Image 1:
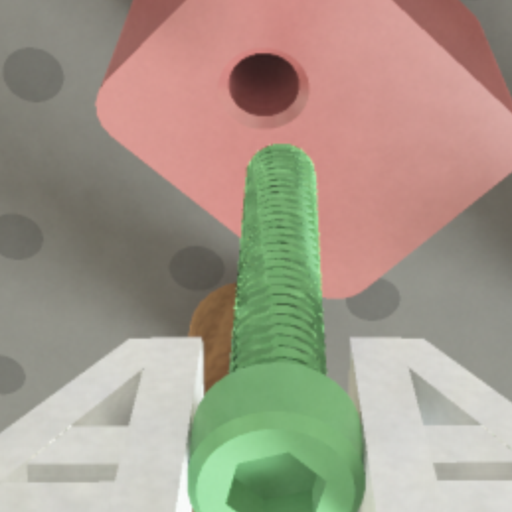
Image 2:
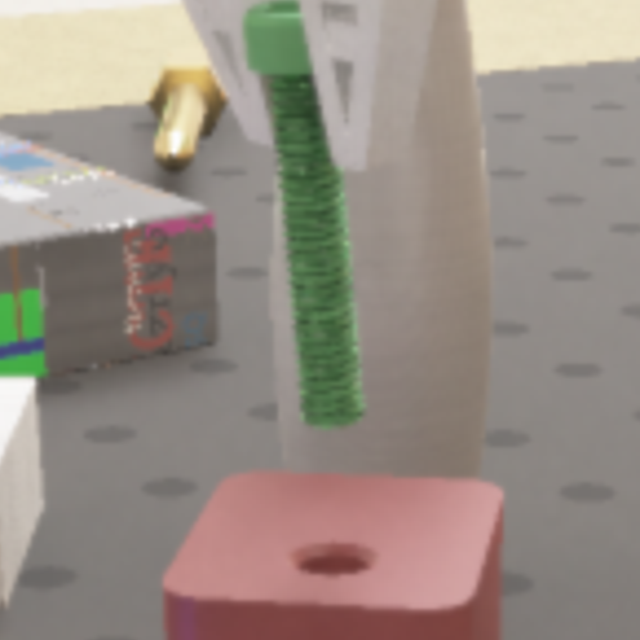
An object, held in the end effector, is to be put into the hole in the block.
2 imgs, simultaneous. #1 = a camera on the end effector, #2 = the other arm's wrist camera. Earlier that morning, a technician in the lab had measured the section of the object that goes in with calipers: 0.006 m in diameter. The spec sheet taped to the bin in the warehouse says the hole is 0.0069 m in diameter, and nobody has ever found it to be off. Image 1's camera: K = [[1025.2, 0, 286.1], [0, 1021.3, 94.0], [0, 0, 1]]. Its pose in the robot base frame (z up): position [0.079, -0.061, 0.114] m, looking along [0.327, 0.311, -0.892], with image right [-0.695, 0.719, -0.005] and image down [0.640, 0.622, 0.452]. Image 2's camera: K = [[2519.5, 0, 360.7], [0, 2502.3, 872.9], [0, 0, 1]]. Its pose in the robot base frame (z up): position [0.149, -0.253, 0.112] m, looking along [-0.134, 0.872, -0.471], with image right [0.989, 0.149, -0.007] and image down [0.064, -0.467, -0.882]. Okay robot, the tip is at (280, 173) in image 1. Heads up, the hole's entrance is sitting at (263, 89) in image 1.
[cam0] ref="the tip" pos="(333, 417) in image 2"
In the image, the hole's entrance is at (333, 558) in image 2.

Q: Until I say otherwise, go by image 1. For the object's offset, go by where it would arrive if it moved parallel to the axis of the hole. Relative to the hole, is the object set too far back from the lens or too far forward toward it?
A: Too far back from the lens, 1 mm.

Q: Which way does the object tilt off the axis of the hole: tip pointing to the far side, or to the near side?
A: far side

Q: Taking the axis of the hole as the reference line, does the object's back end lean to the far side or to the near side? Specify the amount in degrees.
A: near side, 5°
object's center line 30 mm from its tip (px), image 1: (277, 403)
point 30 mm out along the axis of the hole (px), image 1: (253, 282)
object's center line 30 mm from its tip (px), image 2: (303, 90)
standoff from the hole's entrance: 13 mm
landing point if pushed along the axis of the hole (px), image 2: (335, 550)
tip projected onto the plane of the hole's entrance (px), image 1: (282, 102)
